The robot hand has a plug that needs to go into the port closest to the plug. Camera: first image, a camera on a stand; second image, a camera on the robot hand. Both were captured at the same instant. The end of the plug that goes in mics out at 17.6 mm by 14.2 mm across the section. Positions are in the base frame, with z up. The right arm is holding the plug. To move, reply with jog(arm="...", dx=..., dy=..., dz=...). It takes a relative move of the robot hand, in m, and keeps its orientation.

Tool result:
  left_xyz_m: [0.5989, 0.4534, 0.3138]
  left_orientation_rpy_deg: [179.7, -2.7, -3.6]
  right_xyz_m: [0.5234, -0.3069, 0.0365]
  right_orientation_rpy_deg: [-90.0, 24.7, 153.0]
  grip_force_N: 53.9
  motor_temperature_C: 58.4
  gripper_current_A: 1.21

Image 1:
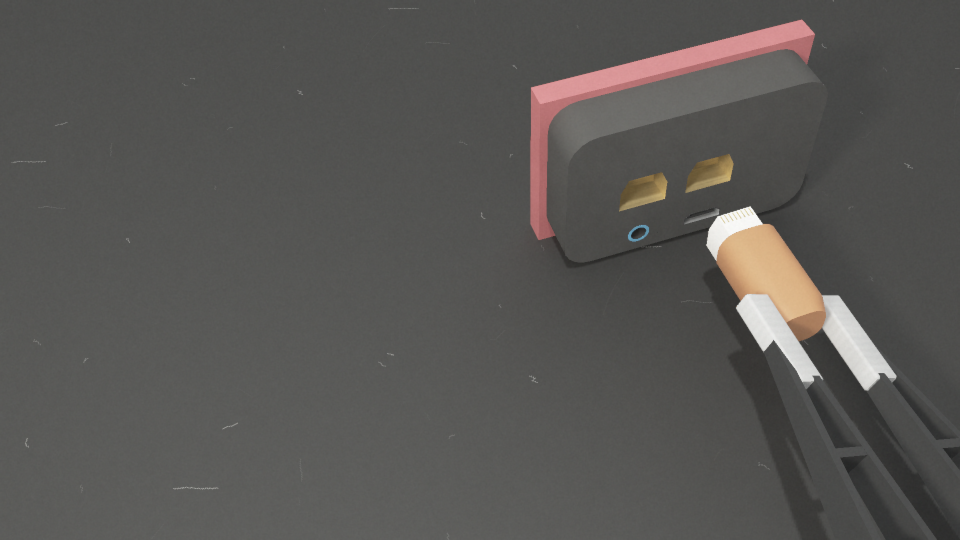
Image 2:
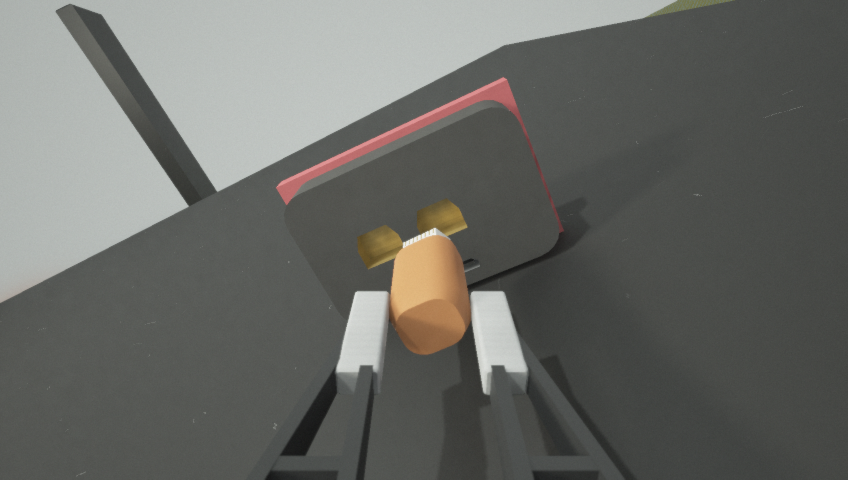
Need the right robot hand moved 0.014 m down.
jog(arm="right", dx=0.0000, dy=0.0000, dz=-0.0140)
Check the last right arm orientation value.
[-90.0, 24.7, 153.0]
